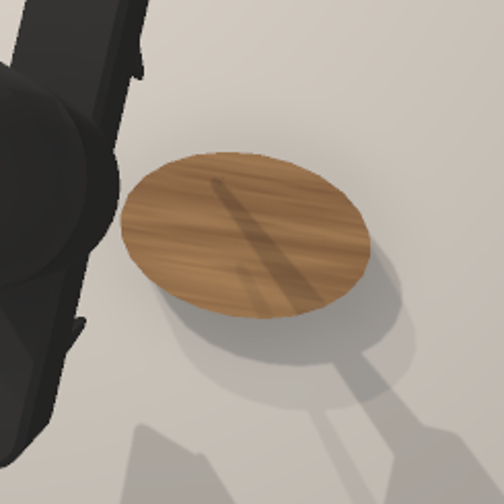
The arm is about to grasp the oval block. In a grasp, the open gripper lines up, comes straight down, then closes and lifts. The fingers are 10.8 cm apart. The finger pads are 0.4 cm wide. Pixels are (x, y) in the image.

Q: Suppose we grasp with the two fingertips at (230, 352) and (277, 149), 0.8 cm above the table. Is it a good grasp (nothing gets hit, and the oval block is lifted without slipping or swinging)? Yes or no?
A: Yes
